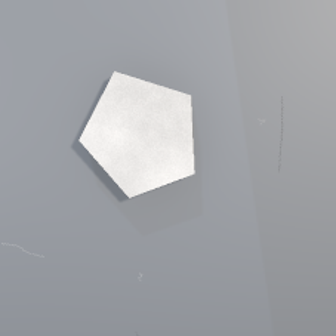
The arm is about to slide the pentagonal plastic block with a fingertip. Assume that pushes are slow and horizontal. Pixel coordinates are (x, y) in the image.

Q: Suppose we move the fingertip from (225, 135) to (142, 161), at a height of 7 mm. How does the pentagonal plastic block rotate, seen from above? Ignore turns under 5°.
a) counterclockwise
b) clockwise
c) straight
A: b
